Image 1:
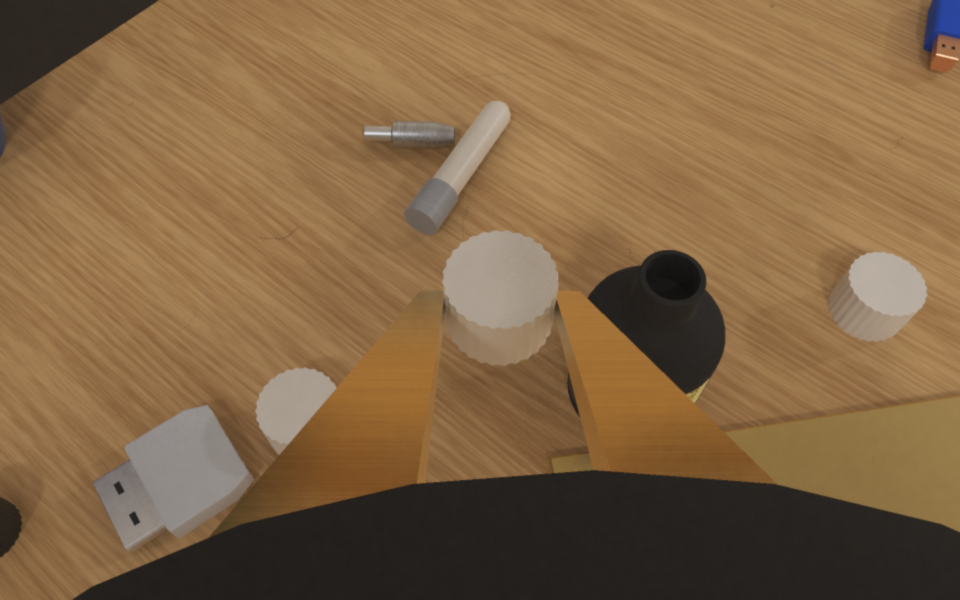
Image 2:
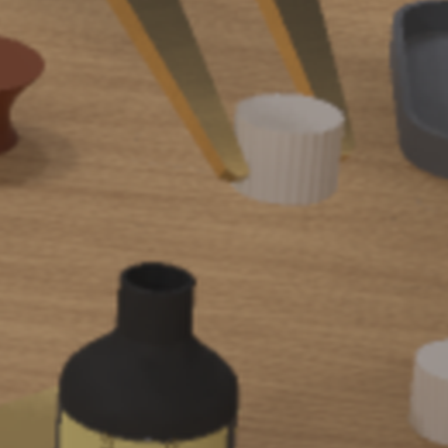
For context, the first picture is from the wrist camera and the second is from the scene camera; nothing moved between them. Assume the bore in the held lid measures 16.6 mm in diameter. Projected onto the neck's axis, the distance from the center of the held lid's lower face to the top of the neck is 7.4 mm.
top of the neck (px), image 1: (673, 276)
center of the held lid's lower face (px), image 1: (499, 317)
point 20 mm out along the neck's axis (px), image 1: (693, 224)
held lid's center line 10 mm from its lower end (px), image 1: (500, 293)
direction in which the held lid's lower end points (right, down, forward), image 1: [0.00, 0.50, 0.86]
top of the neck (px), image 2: (157, 277)
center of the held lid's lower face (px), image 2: (283, 184)
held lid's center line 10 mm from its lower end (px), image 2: (287, 139)
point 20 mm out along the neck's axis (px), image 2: (164, 186)
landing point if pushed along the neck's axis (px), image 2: (280, 216)
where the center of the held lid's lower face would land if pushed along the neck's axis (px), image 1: (498, 334)
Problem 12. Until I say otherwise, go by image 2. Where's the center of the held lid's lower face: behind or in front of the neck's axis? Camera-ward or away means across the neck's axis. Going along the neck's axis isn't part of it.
behind
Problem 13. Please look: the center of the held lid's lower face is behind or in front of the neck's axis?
behind
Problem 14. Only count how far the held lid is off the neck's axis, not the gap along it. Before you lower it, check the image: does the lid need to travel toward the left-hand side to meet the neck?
Yes
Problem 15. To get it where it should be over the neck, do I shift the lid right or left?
left
